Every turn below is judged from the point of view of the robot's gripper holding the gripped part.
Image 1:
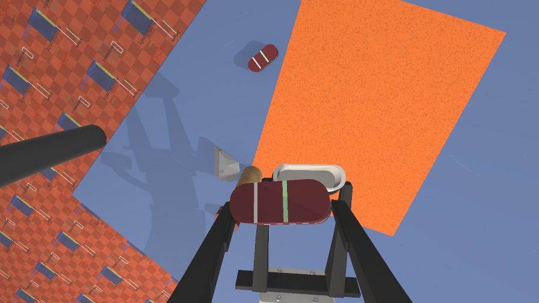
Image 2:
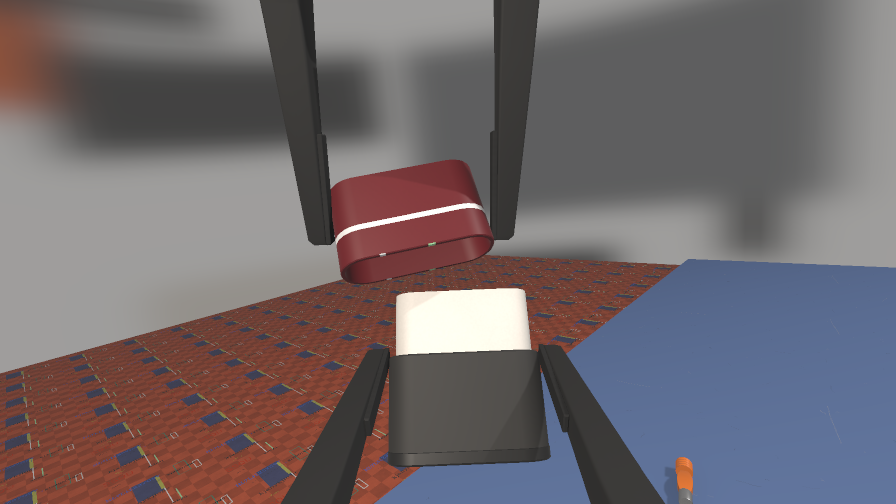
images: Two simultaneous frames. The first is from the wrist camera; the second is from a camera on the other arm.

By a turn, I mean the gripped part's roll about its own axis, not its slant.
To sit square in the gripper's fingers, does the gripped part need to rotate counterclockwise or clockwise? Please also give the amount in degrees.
0 deg

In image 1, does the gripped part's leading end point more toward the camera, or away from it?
Away

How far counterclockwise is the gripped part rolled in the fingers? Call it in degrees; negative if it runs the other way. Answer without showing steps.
0
